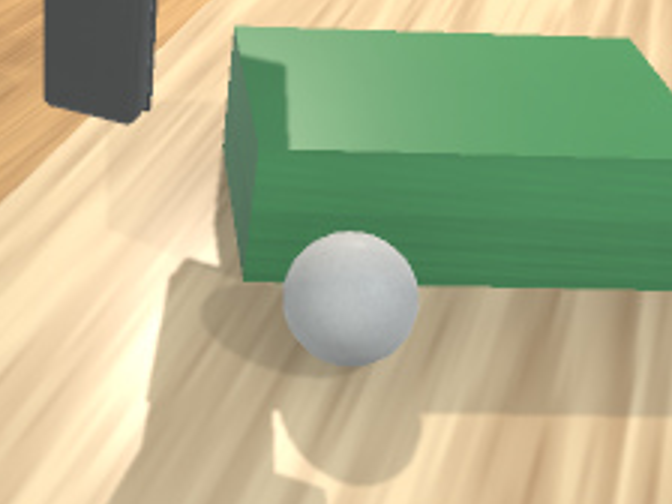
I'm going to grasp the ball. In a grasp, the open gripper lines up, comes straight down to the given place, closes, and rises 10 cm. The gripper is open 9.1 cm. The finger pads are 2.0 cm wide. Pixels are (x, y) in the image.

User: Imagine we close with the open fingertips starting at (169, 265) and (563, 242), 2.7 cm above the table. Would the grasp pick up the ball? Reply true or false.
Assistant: false
